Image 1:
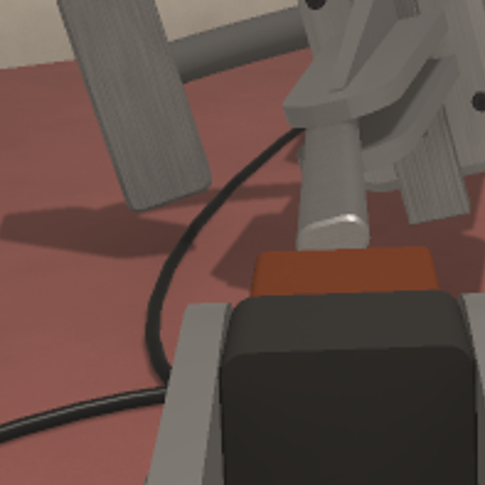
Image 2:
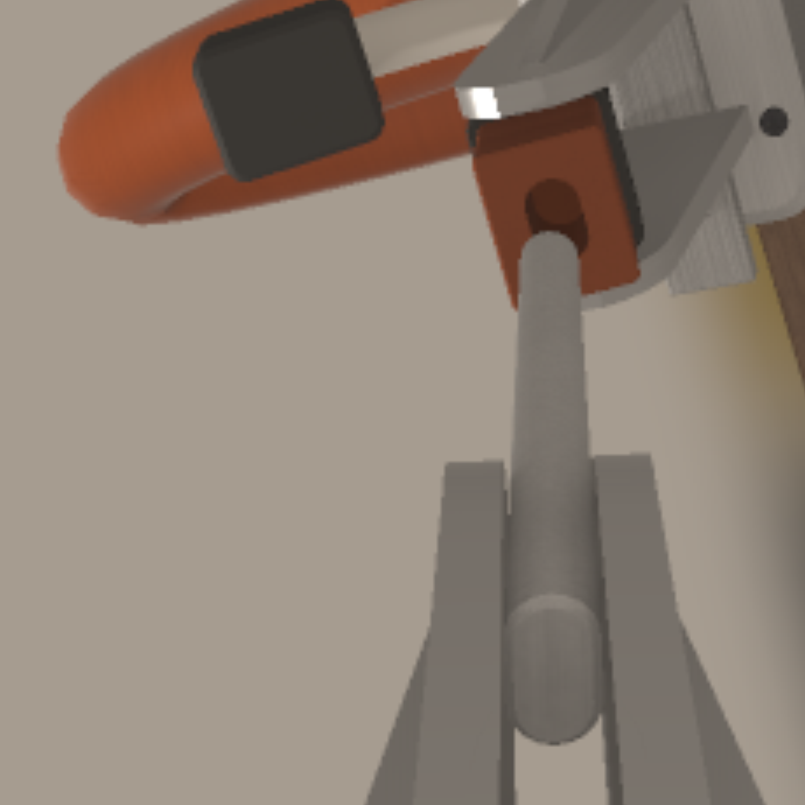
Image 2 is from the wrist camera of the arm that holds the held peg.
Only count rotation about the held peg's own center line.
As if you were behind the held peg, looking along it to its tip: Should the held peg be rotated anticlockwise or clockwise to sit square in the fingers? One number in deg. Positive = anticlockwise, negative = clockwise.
0.0
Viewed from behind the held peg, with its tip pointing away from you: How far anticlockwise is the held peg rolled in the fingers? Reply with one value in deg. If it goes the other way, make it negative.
0.0
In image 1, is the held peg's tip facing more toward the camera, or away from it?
Toward
